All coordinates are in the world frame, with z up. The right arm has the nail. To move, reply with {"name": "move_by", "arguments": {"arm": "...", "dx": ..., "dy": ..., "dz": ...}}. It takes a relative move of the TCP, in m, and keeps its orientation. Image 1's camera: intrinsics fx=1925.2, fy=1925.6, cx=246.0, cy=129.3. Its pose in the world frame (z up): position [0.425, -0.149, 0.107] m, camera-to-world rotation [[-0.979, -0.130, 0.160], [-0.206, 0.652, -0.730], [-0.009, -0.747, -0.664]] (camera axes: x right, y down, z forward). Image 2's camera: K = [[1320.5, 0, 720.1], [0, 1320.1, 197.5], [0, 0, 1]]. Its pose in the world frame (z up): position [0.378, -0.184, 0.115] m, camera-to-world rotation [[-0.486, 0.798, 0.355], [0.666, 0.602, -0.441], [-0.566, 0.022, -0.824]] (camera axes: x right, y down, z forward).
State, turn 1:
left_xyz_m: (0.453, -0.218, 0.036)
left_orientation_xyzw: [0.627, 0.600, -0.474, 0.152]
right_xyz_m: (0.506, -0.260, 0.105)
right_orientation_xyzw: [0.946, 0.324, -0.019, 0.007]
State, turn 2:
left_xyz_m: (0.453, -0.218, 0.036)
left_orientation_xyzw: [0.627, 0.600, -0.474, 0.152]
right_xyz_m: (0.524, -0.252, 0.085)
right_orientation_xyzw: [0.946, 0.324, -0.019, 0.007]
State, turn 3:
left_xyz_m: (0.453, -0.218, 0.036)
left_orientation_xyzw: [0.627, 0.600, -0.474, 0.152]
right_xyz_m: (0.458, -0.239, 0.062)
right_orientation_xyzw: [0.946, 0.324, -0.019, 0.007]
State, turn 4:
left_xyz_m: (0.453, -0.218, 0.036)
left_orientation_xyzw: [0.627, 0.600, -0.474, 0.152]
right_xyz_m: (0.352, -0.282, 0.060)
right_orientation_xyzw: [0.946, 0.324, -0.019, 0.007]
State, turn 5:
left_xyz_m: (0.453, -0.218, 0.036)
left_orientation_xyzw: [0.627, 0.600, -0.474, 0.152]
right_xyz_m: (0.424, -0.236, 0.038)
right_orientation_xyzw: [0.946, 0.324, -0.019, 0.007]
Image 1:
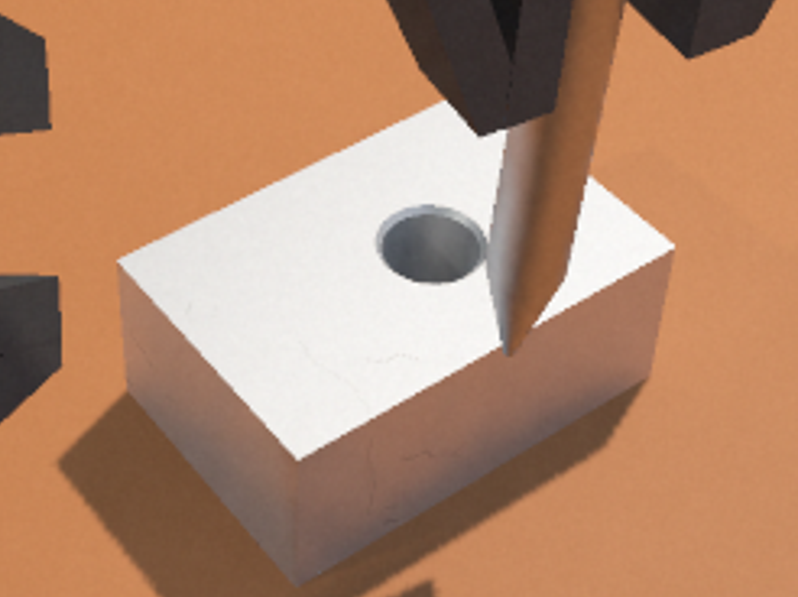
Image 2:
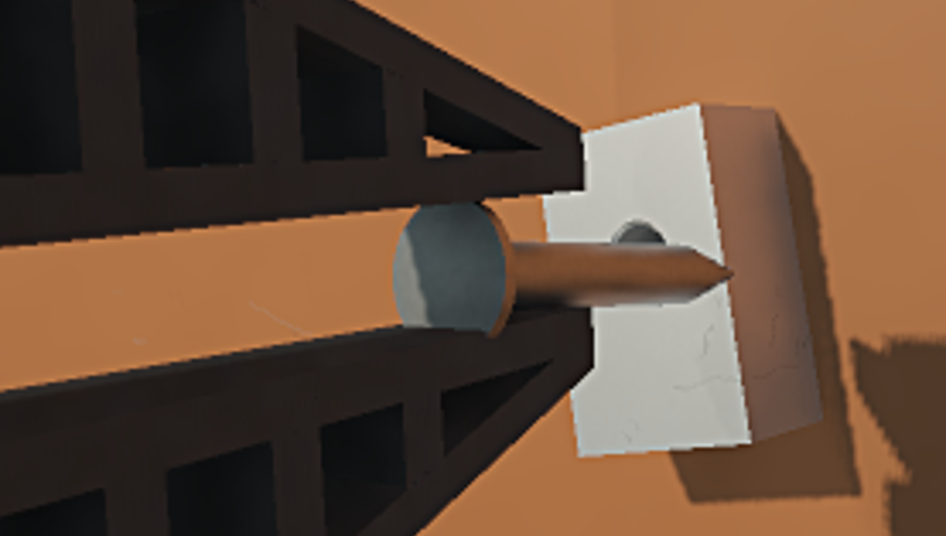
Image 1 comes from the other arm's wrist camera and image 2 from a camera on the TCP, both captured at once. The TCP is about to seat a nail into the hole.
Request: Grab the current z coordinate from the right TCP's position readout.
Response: 0.038 m
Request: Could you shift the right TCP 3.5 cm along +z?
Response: {"name": "move_by", "arguments": {"arm": "right", "dx": 0.000, "dy": 0.000, "dz": 0.035}}
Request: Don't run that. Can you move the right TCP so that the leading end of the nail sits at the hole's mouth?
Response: {"name": "move_by", "arguments": {"arm": "right", "dx": 0.006, "dy": -0.010, "dz": -0.001}}
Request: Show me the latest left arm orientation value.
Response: [0.627, 0.600, -0.474, 0.152]
